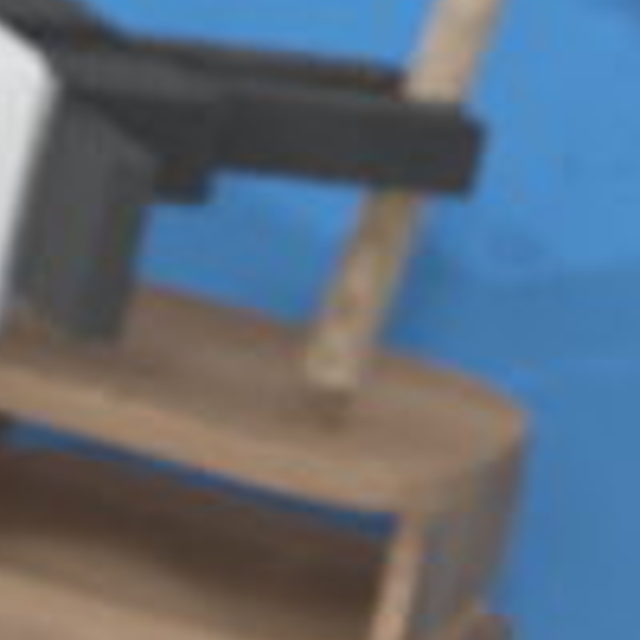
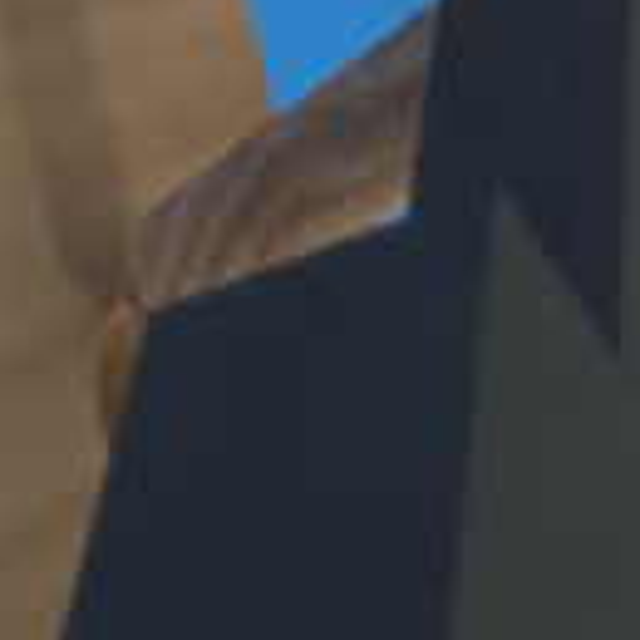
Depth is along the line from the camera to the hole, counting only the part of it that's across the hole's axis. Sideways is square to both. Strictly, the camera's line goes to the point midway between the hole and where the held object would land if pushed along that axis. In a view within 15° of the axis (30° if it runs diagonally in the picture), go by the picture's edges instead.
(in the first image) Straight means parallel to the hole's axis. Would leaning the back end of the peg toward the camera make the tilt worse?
No
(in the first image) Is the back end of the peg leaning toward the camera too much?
No
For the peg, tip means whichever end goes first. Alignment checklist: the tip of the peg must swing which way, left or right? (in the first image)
right
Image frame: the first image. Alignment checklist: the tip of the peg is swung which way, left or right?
left
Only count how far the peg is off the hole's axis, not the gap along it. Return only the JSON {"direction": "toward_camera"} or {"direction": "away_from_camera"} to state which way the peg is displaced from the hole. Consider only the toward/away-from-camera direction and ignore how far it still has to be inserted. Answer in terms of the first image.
{"direction": "away_from_camera"}
